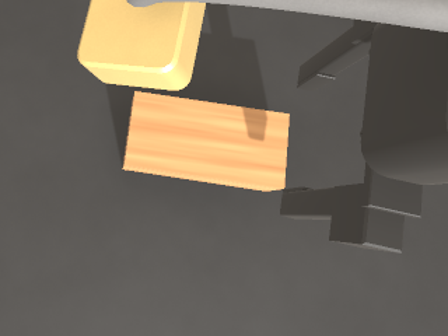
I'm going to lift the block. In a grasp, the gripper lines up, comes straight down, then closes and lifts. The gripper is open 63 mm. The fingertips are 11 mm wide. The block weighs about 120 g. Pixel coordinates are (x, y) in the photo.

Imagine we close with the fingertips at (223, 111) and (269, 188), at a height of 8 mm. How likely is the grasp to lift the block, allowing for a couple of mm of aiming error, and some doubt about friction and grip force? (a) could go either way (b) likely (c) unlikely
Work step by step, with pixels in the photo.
Way in: a finger hits the block at (226, 104).
Answer: c
